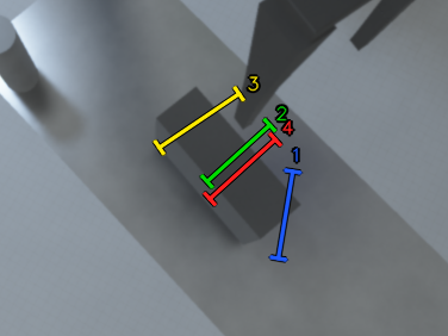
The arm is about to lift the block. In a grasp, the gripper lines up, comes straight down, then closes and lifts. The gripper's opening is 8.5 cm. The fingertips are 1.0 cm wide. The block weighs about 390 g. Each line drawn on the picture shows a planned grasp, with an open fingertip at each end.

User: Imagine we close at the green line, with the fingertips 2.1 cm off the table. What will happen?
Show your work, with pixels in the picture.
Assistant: Open fingertips: [207, 181] and [269, 125]
Way in: a finger hits the block at [217, 174].
Answer: A finger hits the block on the way in.
